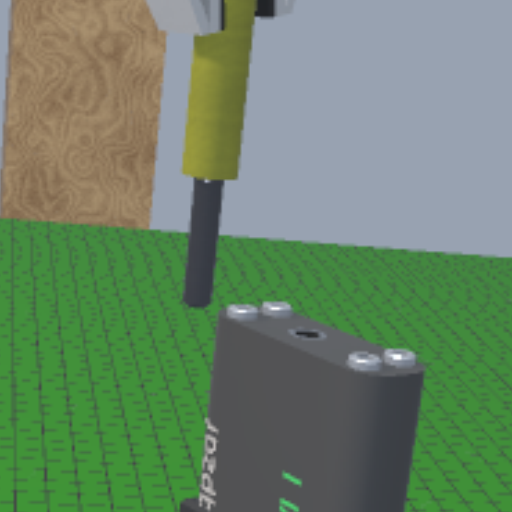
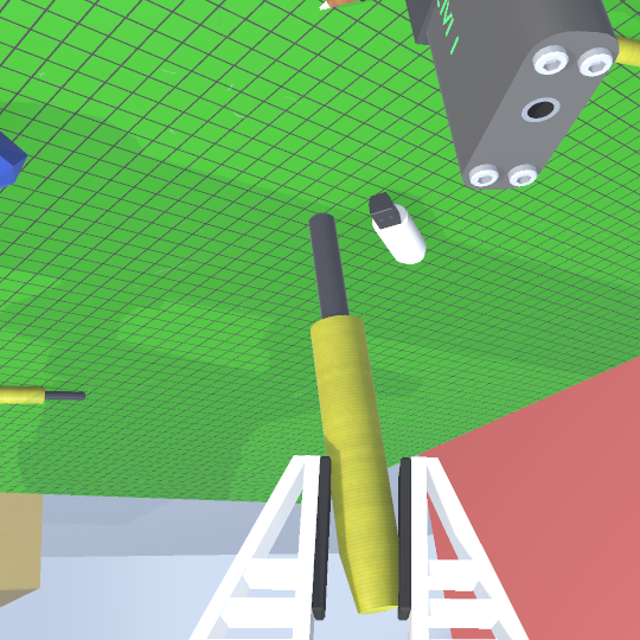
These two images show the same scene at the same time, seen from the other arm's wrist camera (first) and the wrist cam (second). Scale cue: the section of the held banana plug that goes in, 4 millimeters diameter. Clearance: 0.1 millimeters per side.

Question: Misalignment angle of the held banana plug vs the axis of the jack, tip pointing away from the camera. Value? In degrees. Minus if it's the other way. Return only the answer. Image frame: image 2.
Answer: 0.0

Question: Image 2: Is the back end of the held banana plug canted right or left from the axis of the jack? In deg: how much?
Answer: 0.0°

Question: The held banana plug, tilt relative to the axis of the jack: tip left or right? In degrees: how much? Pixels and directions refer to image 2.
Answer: 0.0°
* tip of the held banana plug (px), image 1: (196, 305)
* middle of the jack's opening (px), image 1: (307, 334)
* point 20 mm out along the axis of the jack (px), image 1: (322, 209)
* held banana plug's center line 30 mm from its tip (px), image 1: (218, 84)
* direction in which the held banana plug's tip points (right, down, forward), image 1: [-0.11, 0.95, 0.30]
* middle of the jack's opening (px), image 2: (540, 109)
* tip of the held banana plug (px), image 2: (321, 217)
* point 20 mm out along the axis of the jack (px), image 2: (574, 219)
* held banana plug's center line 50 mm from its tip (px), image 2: (371, 565)
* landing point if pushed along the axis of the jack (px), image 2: (312, 160)
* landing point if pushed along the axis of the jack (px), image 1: (189, 378)

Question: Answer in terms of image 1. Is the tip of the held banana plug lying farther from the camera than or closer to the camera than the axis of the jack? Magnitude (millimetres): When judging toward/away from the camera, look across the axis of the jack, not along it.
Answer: closer, 32 mm

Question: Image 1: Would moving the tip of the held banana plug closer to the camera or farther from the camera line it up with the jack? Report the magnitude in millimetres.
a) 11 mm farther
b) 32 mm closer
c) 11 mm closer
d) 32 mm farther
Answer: d
